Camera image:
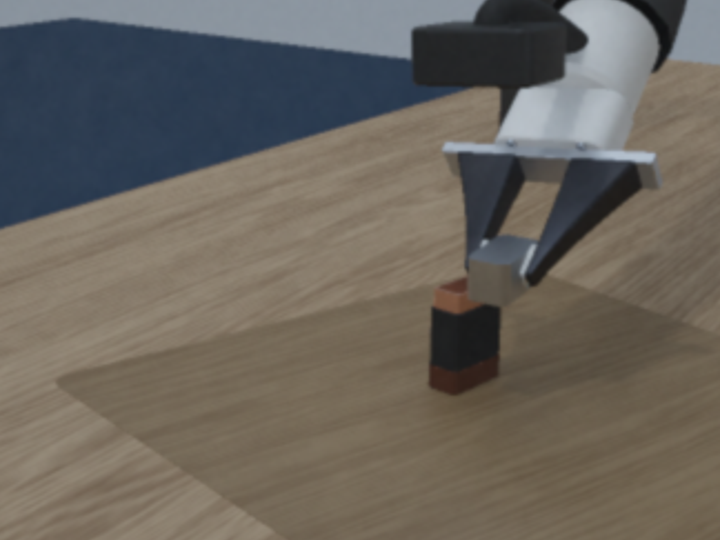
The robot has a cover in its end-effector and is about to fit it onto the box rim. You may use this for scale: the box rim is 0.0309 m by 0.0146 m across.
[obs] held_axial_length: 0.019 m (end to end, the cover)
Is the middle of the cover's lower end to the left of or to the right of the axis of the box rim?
Right
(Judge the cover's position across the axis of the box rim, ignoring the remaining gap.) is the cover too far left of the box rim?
no
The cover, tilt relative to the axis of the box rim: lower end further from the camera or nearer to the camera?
Further
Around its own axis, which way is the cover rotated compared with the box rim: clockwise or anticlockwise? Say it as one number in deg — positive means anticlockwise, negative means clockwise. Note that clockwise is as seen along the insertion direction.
+12
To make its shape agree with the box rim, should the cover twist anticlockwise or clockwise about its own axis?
Clockwise
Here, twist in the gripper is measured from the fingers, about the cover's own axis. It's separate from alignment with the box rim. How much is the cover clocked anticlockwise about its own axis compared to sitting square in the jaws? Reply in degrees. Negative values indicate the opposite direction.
0
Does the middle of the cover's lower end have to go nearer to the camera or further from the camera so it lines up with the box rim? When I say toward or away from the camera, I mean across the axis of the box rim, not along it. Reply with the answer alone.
Further
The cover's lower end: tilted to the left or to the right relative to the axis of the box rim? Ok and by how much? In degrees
1° right
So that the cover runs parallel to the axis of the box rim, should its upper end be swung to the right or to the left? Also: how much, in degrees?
1° right
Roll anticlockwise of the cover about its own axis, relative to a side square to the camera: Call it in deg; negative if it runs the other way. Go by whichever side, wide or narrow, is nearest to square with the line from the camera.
-24
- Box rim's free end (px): (467, 283)
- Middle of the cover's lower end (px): (503, 290)
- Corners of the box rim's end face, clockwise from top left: (432, 288), (476, 272), (502, 279), (458, 295)
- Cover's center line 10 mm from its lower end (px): (503, 268)
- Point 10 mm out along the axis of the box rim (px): (468, 261)
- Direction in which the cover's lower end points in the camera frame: [-0.02, 0.94, 0.34]
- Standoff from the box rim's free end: 1.2 mm
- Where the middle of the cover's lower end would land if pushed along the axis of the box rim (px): (503, 292)
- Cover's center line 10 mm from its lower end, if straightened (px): (504, 267)
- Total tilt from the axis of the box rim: 3°
